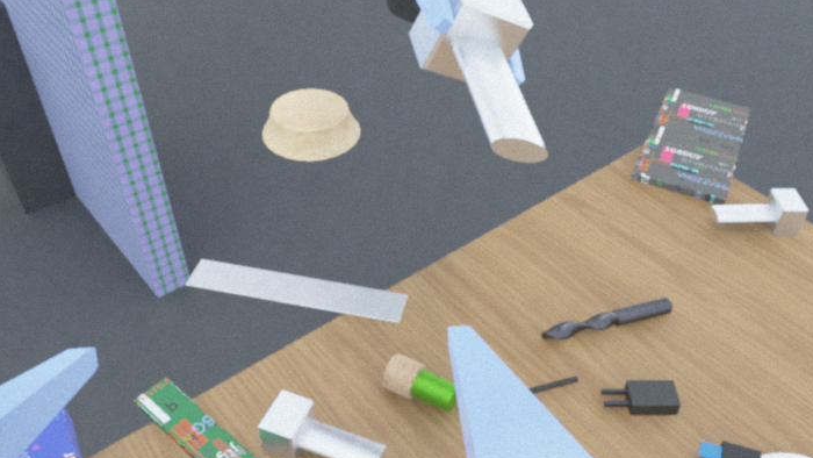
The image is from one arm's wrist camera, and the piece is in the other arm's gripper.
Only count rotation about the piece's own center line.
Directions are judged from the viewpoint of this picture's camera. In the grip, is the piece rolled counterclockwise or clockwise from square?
counterclockwise
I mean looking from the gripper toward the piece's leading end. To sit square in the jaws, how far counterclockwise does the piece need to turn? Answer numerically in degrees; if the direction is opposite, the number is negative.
18
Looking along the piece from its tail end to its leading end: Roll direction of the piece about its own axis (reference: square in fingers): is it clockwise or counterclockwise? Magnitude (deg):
clockwise, 18 degrees
